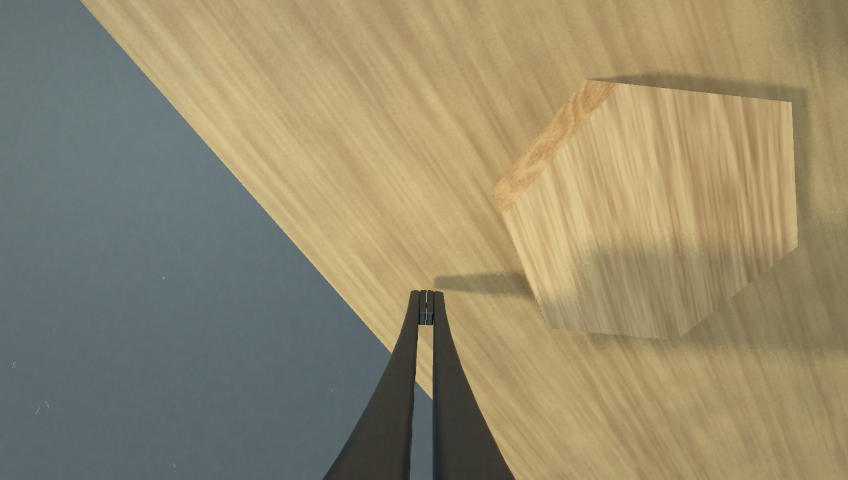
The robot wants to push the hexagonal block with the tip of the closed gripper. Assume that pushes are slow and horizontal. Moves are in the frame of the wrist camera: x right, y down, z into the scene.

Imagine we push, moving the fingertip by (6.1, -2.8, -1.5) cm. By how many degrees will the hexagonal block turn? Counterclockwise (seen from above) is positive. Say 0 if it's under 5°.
0

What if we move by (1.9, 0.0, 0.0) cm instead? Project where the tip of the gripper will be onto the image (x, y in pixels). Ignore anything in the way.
(476, 295)

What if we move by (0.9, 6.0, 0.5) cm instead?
(448, 447)

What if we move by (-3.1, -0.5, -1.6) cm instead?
(333, 288)
